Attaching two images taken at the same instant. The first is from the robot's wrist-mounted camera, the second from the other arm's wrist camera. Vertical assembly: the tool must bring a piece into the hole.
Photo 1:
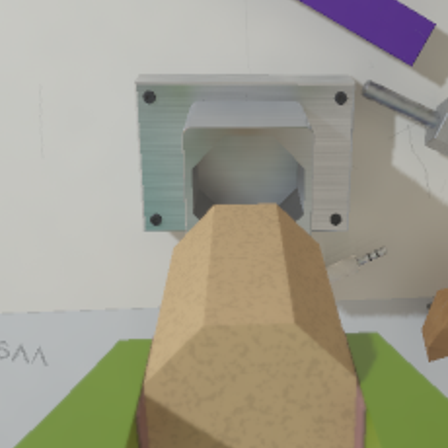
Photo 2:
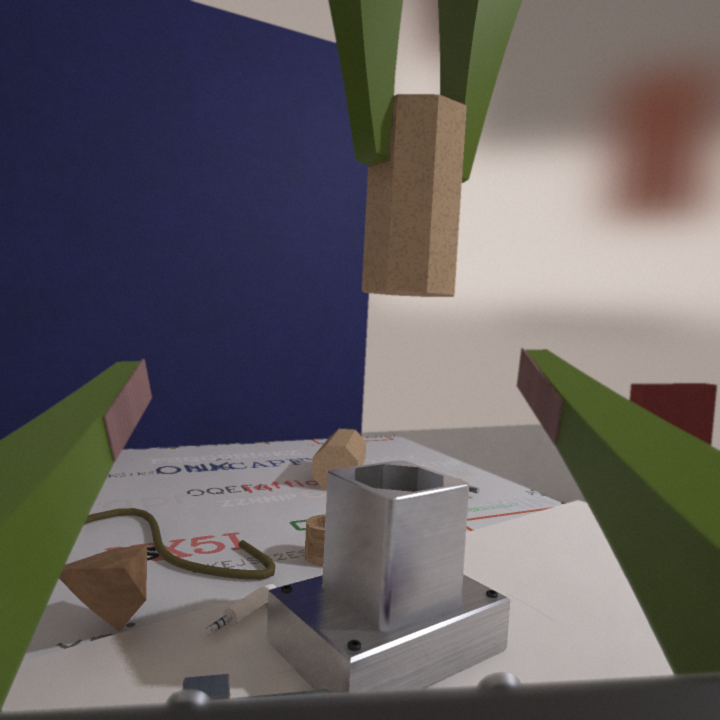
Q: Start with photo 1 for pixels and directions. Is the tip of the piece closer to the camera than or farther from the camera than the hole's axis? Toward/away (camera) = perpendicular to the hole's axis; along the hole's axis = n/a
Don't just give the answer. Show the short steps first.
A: Photo 1: tip at [247, 274], hole at [248, 191]
Photo 2: tip at [408, 294], hole at [397, 476]
Let g be the gap along the axis, d the offset away from photo 1's camera, and s the offset to the right in photo 1
s ≈ -1.3 mm
In photo 1 it looks 20.5 mm out along the axis: 0.26 g + 0.97 d + 0.01 s = 20.5
In photo 2 it looks 72.9 mm out along the axis: 0.96 g + 0.19 d - 0.18 s = 72.9
Solving: g = 75.5 mm, d = 0.9 mm
So: farther
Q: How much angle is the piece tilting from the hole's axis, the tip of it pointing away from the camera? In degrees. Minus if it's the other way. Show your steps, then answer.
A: If it were straight, the piece would be seen about 21° from end-on
It's seen about 21° from end-on
Its tail end leans 21 - 21 = 0°
So: 0
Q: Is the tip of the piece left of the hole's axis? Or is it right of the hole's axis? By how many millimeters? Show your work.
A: Tip at [247, 274], hole at [248, 191]
Gap along the axis ≈ 75.2 mm
Pushed straight in, it lands at [245, 195]
Its miss has a component of 3.8 px left
Scale that way ≈ 2.97 px/mm
Offset = 3.8 / 2.97 = 1.3 mm
So: left, 1.3 mm
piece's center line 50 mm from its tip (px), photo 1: [250, 363]
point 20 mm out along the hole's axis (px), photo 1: [249, 208]
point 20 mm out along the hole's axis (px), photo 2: [400, 428]
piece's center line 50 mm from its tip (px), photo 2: [415, 168]
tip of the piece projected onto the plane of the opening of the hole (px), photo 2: [397, 475]
